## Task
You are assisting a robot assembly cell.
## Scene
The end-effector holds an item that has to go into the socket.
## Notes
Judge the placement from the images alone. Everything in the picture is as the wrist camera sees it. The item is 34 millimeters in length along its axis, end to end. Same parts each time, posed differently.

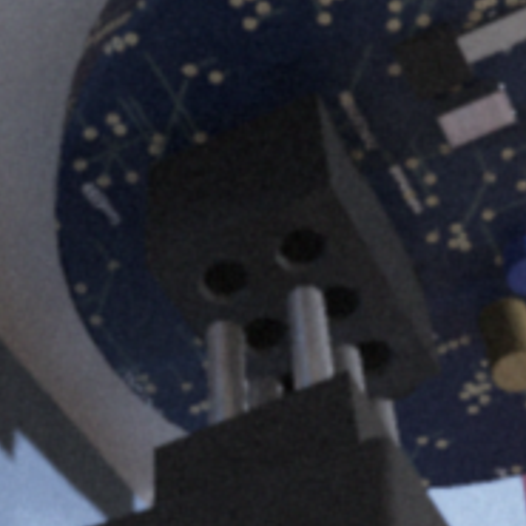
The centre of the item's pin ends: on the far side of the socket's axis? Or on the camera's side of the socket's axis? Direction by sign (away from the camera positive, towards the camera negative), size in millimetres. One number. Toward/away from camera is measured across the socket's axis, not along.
0.1
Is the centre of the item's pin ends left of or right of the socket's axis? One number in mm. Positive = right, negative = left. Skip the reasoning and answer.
-0.3
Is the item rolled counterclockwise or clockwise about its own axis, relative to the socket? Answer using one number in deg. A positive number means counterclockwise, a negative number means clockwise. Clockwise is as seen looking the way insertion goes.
0
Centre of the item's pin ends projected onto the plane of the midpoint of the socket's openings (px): [297, 323]

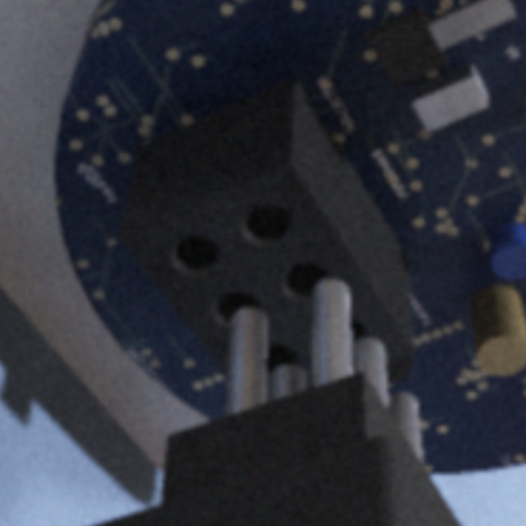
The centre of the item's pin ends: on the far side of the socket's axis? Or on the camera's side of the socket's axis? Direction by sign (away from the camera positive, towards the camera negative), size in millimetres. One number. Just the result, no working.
-2.2
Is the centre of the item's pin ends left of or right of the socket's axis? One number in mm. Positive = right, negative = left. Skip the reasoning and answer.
5.6
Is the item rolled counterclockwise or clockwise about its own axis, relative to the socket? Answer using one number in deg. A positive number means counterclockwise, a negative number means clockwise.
-3
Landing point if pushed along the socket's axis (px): [328, 281]

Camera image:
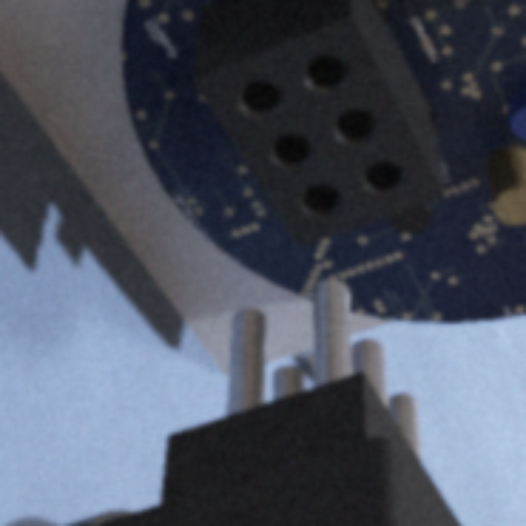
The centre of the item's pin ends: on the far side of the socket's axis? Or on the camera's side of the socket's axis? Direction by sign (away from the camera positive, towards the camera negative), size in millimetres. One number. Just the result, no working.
0.0
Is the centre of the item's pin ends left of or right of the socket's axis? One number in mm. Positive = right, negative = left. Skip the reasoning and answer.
0.0
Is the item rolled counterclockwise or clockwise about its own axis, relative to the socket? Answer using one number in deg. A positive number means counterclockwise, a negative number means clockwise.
0
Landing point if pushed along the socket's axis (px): [323, 140]

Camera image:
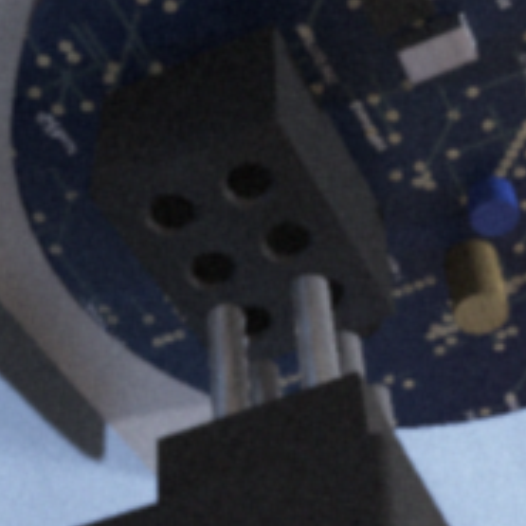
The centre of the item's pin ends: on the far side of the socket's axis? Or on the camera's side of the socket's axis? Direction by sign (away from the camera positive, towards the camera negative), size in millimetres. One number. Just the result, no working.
3.8
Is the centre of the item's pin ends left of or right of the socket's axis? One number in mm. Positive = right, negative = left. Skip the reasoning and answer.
4.6
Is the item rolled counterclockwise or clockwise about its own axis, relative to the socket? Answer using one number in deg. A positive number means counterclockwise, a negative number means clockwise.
-3
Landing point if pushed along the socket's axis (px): [298, 285]
